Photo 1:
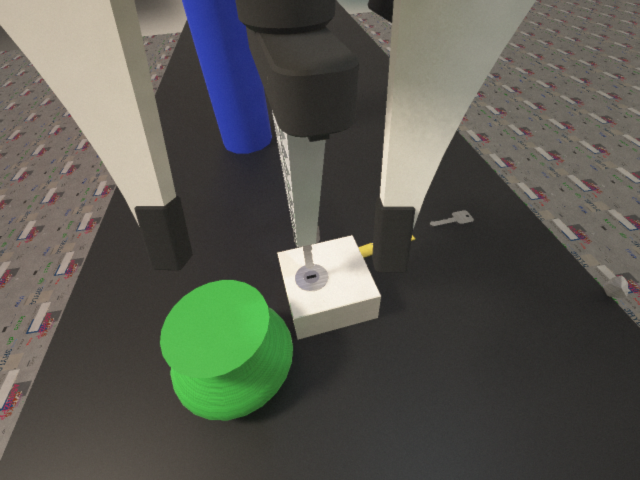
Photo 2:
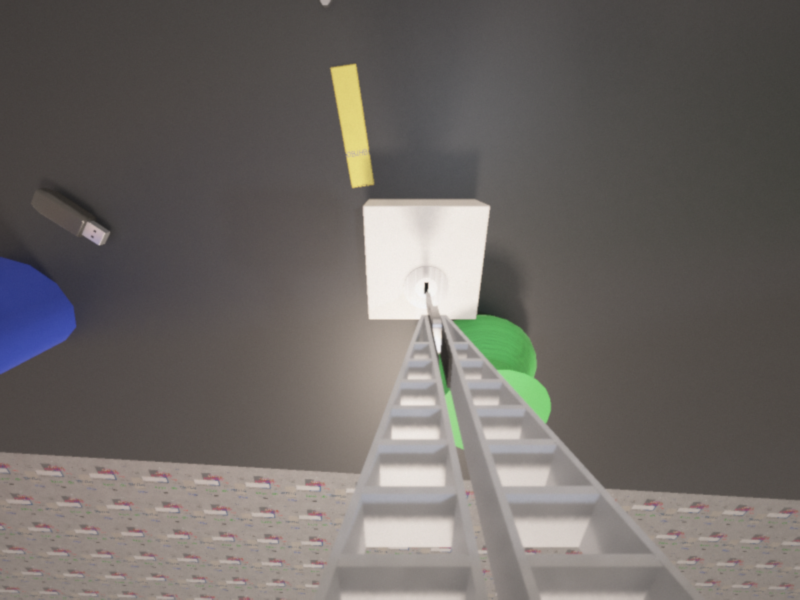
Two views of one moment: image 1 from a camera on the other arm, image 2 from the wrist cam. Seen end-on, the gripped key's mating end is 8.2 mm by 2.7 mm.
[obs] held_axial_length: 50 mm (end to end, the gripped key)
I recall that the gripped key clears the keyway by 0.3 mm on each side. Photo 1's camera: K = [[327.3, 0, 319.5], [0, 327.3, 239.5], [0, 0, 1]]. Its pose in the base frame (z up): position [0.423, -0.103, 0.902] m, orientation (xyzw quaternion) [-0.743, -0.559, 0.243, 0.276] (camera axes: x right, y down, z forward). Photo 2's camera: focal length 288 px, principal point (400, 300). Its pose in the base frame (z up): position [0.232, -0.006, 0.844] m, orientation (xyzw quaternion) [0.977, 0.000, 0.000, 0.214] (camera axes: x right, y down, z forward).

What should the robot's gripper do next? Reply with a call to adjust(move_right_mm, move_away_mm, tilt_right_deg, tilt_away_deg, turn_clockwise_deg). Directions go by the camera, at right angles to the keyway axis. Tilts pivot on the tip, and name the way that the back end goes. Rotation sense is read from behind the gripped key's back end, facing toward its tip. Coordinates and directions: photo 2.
adjust(0.1, 0.2, 0, 0, 0)
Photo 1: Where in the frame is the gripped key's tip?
(310, 267)
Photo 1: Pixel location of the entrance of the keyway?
(311, 276)
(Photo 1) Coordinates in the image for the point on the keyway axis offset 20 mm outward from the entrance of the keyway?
(309, 262)
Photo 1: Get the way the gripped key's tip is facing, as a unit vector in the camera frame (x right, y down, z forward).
[0.05, 0.69, 0.73]
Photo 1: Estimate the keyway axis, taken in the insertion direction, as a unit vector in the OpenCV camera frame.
[0.05, 0.68, 0.73]
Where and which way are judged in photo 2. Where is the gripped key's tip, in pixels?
(427, 295)
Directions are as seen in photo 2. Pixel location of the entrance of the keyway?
(426, 288)
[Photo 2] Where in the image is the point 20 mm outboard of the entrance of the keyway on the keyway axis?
(429, 300)
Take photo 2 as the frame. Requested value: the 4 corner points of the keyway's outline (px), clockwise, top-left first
(423, 281), (429, 281), (428, 294), (423, 294)
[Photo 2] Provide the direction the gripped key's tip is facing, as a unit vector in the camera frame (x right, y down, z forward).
[0.01, -0.42, 0.91]
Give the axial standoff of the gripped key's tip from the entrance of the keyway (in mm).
13
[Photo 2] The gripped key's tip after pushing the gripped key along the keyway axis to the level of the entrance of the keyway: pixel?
(426, 287)
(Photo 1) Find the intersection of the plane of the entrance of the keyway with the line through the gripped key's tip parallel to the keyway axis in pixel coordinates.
(311, 276)
